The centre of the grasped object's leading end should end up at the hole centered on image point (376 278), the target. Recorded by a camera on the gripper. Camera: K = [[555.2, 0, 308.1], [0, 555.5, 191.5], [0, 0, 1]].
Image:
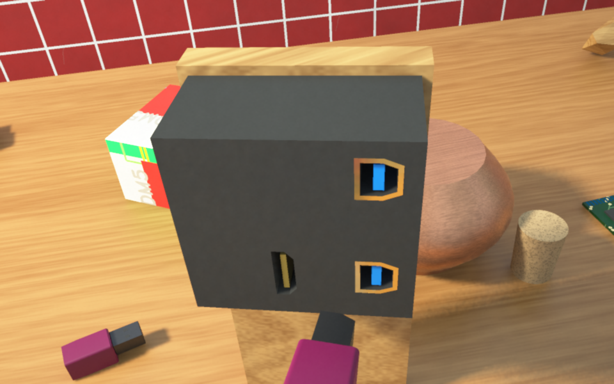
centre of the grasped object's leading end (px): [336, 328]
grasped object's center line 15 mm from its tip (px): [325, 375]
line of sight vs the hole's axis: 48 degrees
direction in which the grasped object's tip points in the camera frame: [0.19, -0.34, 0.92]
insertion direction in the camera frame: [0.12, -0.63, 0.77]
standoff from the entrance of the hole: 16.3 mm
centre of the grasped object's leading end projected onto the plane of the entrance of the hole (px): [342, 271]

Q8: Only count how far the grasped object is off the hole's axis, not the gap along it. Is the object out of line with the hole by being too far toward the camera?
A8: Yes

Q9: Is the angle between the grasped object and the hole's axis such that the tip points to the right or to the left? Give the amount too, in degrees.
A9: right, 5 degrees

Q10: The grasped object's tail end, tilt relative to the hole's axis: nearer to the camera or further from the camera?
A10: nearer
